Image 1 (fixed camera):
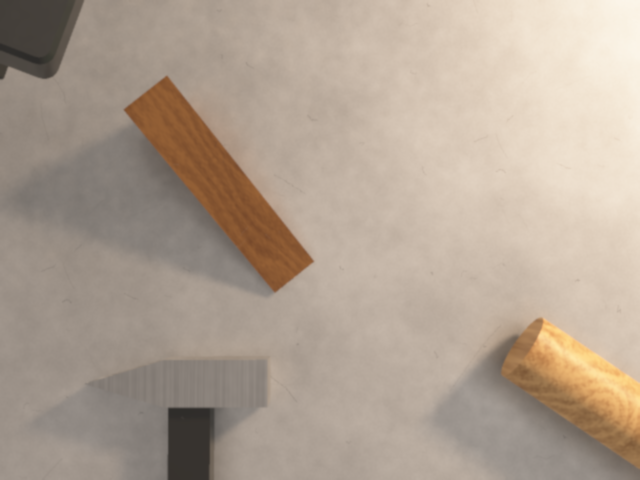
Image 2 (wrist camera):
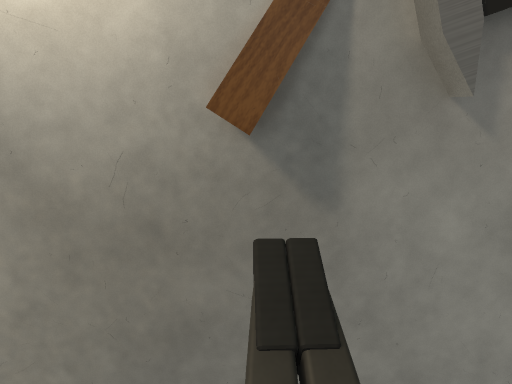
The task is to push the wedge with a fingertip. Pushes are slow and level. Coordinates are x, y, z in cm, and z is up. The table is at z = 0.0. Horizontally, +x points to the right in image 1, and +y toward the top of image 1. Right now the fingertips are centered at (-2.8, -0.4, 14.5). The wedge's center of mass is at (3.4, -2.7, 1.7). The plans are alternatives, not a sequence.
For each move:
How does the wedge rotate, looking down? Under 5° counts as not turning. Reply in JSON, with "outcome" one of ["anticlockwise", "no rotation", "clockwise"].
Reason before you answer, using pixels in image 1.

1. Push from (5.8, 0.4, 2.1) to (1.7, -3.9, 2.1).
Center of mass: (205, 166)
Path: (250, 106) to (170, 186)
Looking along the push, its line passes 0.5 cm right of the center of mass.
Pushing on the right turns it counterclockwise.
Answer: {"outcome": "anticlockwise"}

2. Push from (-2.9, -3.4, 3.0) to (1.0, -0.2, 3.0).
Center of mass: (205, 166)
Path: (79, 174) to (155, 114)
Looking along the push, its line passes 3.5 cm left of the center of mass.
Pushing on the left turns it clockwise.
Answer: {"outcome": "clockwise"}

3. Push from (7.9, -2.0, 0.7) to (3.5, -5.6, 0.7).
Center of mass: (205, 166)
Path: (288, 156) to (207, 221)
Looking along the push, its line passes 2.2 cm left of the center of mass.
Pushing on the left turns it clockwise.
Answer: {"outcome": "clockwise"}

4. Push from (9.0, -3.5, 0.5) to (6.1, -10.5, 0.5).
Center of mass: (205, 166)
Path: (309, 184) to (256, 310)
Looking along the push, its line passes 5.5 cm left of the center of mass.
Pushing on the left turns it clockwise.
Answer: {"outcome": "clockwise"}

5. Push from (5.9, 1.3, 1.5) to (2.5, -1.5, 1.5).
Center of mass: (205, 166)
Path: (252, 92) to (187, 143)
Looking along the push, its line passes 1.6 cm right of the center of mass.
Pushing on the right turns it counterclockwise.
Answer: {"outcome": "anticlockwise"}

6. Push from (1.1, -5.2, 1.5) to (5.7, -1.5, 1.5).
Center of mass: (205, 166)
Path: (161, 213) to (248, 143)
Looking along the push, its line passes 0.5 cm right of the center of mass.
Pushing on the right turns it counterclockwise.
Answer: {"outcome": "anticlockwise"}

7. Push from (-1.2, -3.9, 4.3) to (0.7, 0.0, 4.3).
Center of mass: (205, 166)
Path: (106, 181) to (144, 105)
Looking along the push, its line passes 3.6 cm left of the center of mass.
Pushing on the left turns it clockwise.
Answer: {"outcome": "clockwise"}

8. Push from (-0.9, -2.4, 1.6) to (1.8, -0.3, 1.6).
Center of mass: (205, 166)
Path: (125, 161) to (175, 121)
Looking along the push, its line passes 2.9 cm left of the center of mass.
Pushing on the left turns it clockwise.
Answer: {"outcome": "clockwise"}
